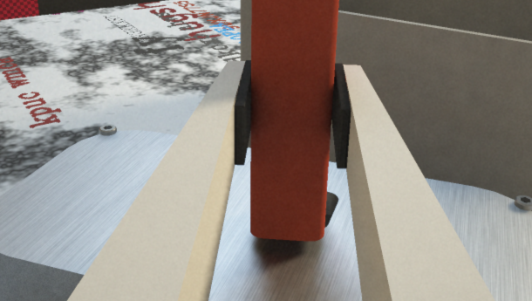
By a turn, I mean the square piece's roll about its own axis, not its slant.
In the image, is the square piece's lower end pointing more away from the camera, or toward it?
Away
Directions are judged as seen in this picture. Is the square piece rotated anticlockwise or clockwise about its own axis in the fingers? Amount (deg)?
Clockwise, 3°
